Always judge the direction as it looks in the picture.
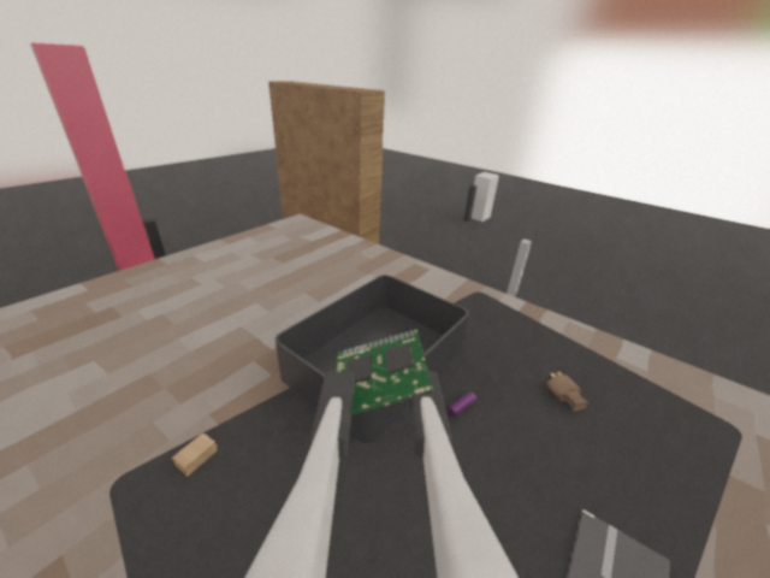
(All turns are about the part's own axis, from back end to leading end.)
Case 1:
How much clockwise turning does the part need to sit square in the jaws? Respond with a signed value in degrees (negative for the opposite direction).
17
